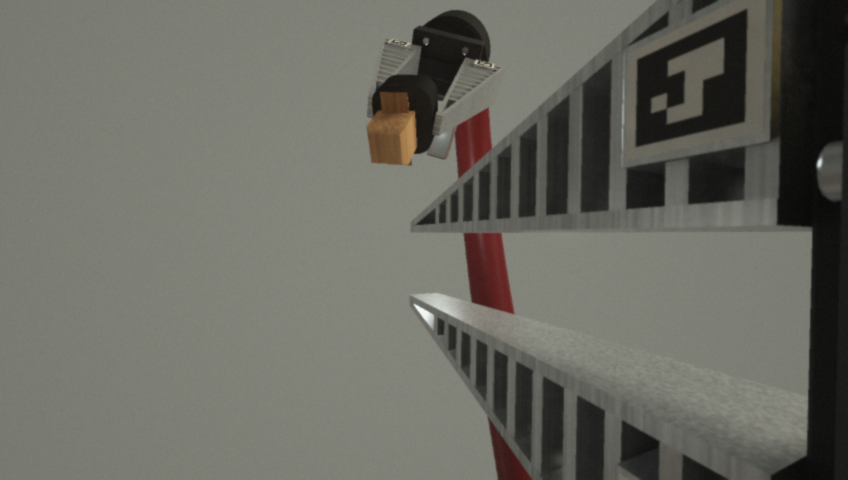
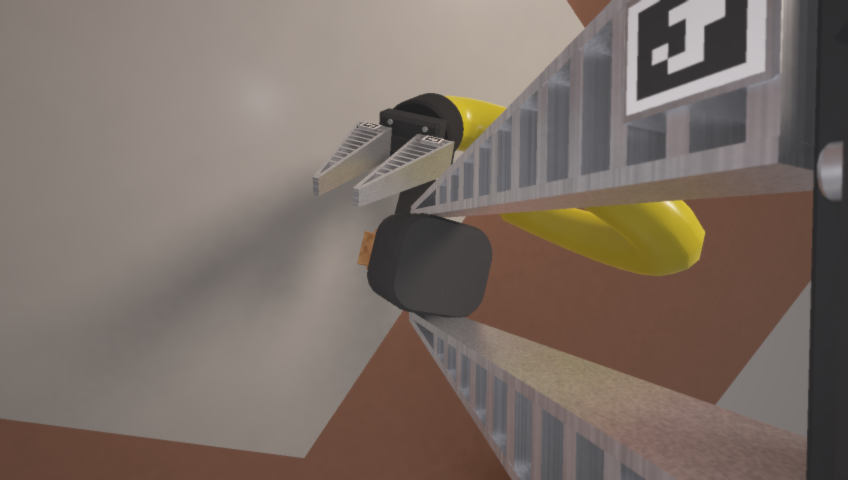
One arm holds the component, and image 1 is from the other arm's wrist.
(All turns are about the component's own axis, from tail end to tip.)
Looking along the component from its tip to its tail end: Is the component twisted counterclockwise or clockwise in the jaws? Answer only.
counterclockwise
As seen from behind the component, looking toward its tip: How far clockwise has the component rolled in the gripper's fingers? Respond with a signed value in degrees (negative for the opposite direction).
+12
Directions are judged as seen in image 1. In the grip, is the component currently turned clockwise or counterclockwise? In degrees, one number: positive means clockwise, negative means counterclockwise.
-12
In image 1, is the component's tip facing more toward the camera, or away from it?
toward
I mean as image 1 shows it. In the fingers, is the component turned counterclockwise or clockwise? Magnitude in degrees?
counterclockwise, 12°
